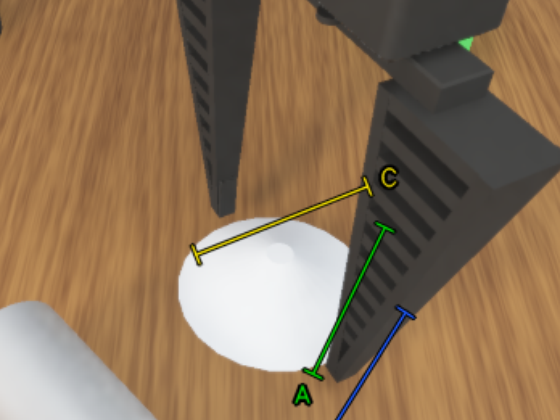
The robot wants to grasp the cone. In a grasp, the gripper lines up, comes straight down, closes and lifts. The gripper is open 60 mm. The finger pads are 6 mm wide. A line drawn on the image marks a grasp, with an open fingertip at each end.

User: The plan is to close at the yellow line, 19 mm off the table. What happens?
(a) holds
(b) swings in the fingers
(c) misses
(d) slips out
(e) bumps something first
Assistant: c
